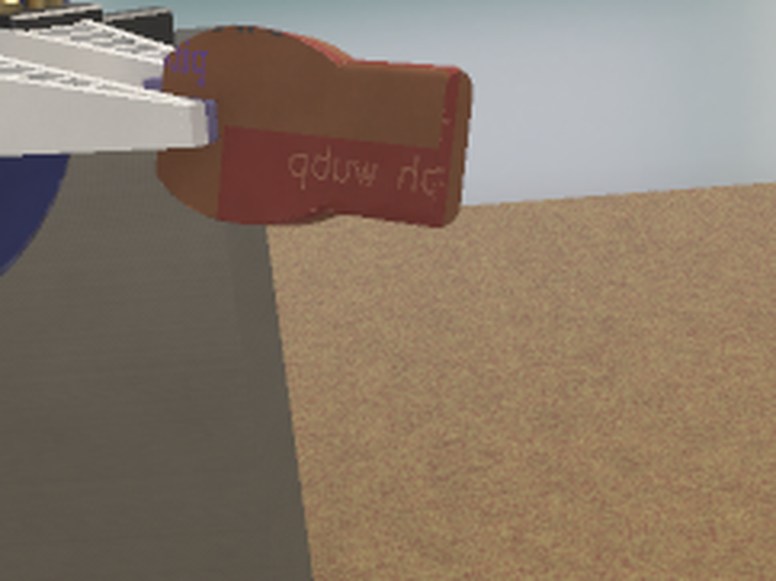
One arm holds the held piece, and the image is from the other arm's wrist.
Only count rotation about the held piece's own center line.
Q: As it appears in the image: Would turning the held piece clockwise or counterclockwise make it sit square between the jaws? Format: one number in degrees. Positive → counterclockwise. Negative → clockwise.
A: 14
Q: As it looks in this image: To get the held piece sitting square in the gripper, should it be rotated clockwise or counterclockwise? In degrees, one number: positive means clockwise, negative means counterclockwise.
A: -14
